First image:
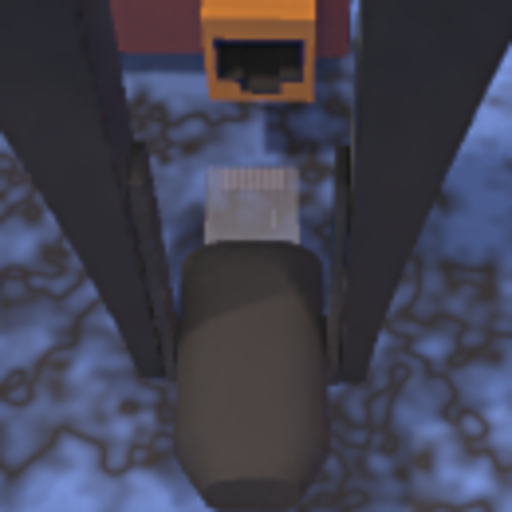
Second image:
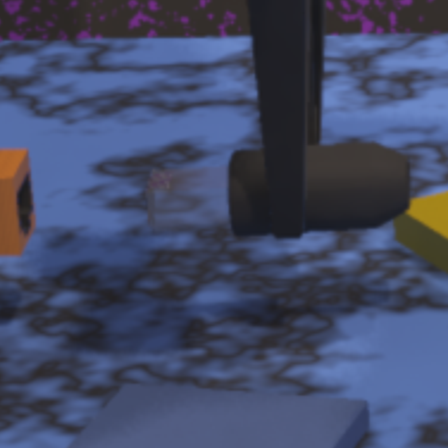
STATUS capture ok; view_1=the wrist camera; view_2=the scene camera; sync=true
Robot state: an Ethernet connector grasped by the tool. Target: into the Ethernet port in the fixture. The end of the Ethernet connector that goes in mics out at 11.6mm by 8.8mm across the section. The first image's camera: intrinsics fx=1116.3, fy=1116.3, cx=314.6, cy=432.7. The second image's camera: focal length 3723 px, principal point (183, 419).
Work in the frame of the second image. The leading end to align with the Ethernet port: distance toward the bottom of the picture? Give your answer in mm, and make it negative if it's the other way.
-0.1

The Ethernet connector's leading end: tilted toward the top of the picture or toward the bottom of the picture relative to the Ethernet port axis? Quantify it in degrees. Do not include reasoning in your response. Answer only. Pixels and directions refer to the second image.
Down, 2.0°

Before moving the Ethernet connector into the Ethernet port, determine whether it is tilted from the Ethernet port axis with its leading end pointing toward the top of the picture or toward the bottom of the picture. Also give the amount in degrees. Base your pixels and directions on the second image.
Down, 2.0°

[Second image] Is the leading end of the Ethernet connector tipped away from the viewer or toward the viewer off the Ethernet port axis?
Toward
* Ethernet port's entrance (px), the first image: (259, 61)
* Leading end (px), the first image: (253, 184)
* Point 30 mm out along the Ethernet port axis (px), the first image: (250, 224)
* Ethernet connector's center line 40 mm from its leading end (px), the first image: (252, 445)
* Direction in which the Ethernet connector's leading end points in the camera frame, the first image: [-0.03, -0.86, 0.51]
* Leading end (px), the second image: (150, 198)
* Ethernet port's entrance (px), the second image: (24, 201)
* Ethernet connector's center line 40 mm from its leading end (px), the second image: (371, 185)
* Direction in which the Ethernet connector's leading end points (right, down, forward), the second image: [-0.99, 0.05, 0.13]
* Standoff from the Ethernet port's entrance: 23.2 mm
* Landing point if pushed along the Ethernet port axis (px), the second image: (24, 202)
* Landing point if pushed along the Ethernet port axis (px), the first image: (259, 61)

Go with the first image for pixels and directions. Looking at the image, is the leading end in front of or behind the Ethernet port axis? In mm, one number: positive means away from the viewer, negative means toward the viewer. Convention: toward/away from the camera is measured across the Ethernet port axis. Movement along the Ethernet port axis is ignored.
0.1
